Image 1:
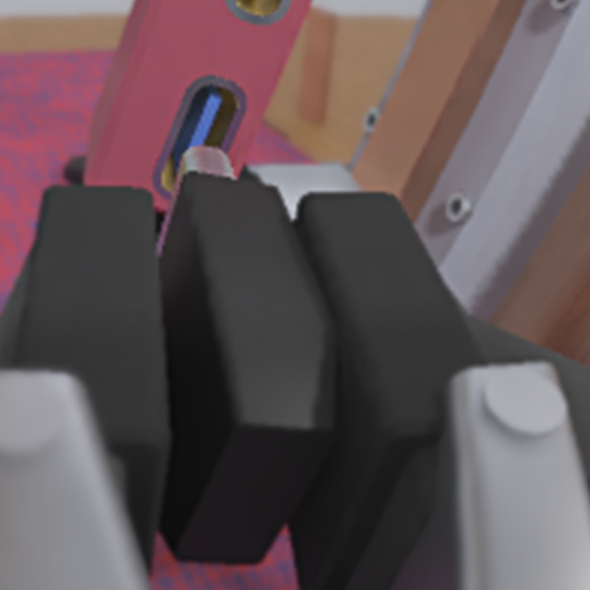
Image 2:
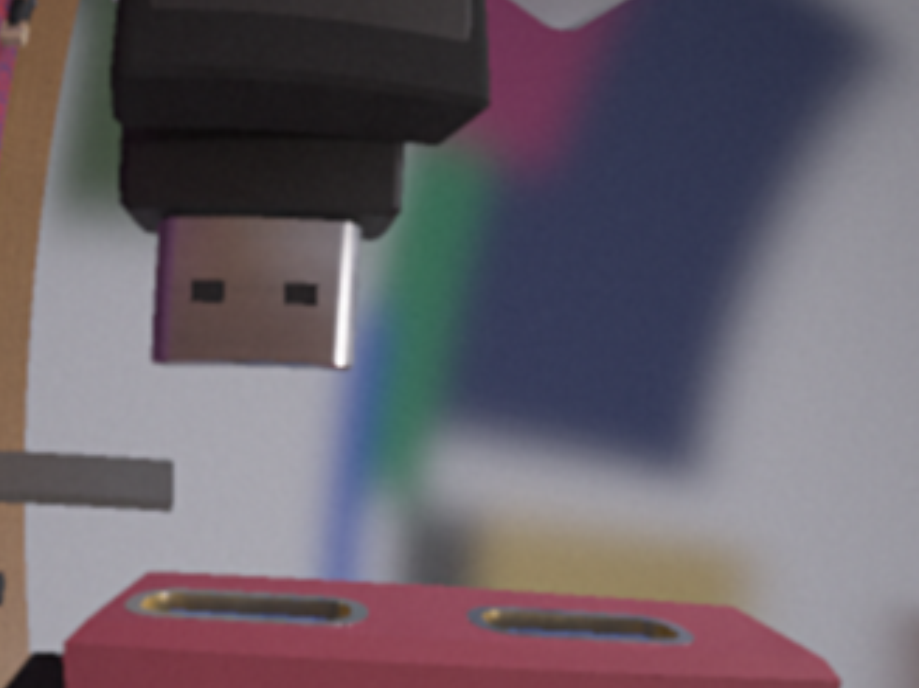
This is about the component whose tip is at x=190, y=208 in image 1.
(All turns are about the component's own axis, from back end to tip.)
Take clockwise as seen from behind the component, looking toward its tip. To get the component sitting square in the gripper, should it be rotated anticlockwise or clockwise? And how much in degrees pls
10.2° anticlockwise
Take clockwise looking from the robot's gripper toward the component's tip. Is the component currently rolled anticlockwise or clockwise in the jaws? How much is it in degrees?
10.2° clockwise
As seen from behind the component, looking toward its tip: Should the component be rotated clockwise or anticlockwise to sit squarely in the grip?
anticlockwise
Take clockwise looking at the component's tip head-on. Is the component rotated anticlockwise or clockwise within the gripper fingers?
anticlockwise
